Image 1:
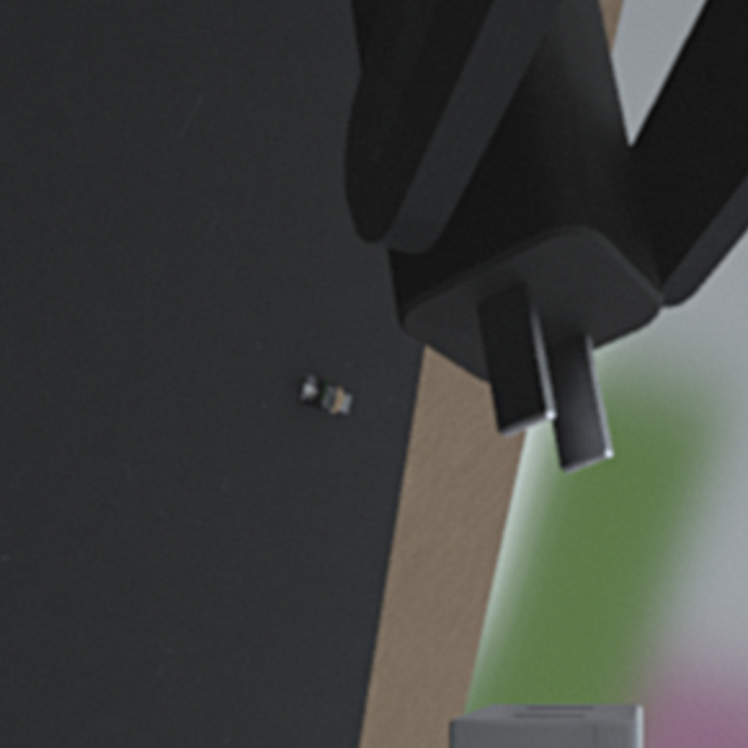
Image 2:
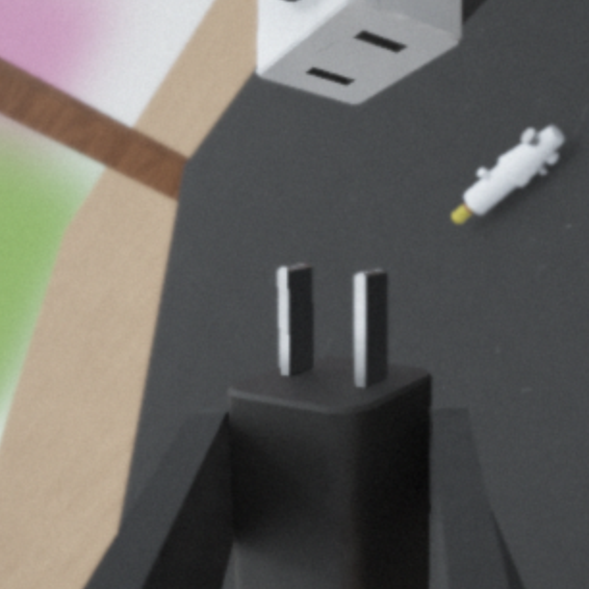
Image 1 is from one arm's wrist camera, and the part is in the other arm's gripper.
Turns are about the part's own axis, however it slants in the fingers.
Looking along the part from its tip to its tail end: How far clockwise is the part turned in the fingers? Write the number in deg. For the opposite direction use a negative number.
29
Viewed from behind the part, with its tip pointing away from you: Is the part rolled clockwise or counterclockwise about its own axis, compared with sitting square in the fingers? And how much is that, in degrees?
29 deg counterclockwise
